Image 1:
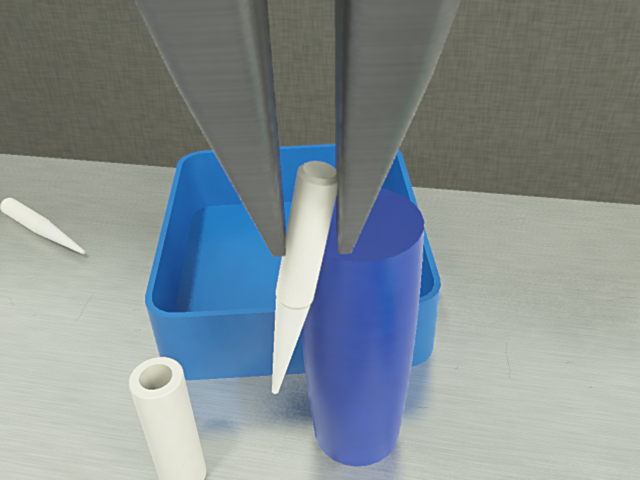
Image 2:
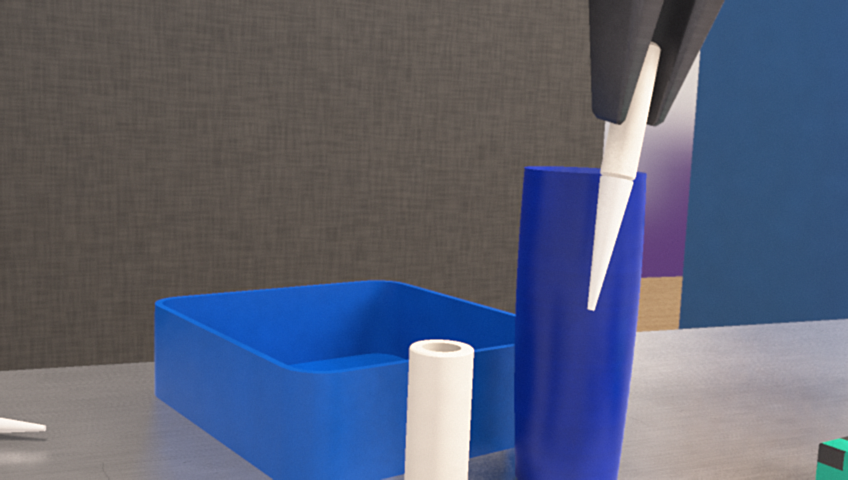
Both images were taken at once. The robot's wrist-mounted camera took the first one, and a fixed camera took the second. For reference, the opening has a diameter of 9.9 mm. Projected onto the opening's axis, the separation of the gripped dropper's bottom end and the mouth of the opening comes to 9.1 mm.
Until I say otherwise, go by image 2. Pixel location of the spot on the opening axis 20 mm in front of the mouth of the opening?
(445, 267)

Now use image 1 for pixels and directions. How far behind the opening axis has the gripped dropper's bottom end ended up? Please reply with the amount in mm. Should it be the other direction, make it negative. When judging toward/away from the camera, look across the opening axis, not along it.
-23.1

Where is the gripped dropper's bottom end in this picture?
(275, 391)

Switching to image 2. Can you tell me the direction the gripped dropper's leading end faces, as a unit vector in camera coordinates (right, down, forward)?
[-0.20, 0.98, 0.00]

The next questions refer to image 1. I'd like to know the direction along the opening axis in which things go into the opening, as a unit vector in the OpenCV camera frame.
[0.03, 0.79, 0.61]

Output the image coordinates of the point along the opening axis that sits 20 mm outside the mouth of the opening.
(142, 328)

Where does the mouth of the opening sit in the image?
(155, 376)

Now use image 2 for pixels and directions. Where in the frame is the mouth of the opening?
(441, 347)

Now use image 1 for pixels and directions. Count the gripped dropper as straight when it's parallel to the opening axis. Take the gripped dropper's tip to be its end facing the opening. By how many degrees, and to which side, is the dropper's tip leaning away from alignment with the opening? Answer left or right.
11.4 degrees, left

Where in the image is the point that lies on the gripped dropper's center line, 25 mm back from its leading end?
(288, 324)

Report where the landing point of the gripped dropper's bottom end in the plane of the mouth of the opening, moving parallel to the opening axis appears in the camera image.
(277, 412)

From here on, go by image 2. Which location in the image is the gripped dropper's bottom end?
(590, 309)

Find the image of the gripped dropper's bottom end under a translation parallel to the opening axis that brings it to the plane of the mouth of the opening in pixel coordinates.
(588, 344)

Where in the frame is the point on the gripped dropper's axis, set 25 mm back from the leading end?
(609, 213)
